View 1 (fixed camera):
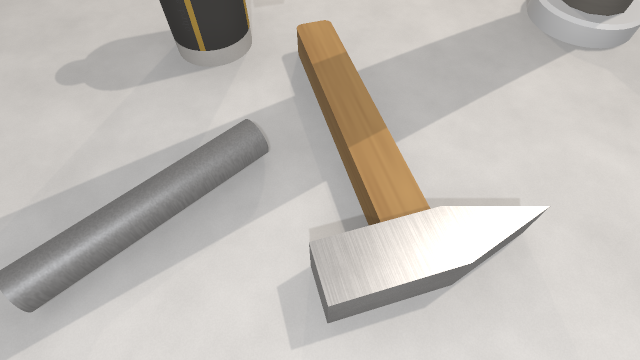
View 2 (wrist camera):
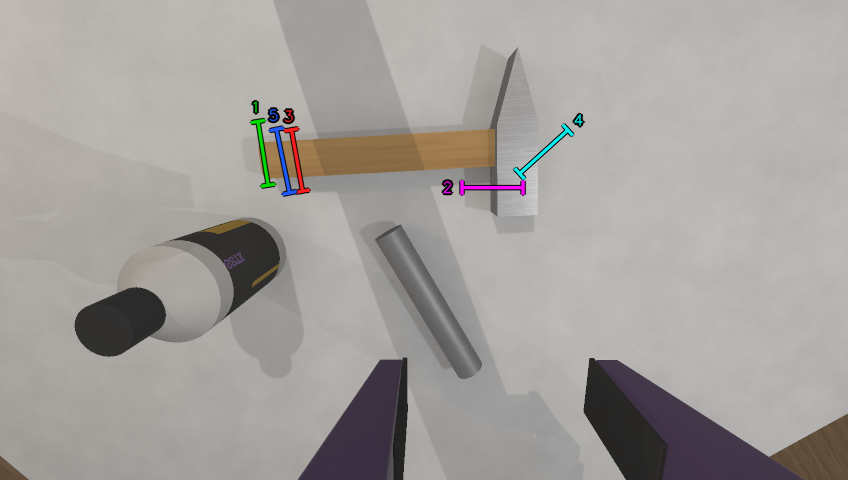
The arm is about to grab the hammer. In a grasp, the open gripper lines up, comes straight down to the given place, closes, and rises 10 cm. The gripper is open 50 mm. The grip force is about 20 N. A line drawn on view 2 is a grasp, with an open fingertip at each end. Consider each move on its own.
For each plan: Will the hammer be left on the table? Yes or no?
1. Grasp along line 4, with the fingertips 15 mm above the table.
Yes
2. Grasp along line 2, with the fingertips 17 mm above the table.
Yes
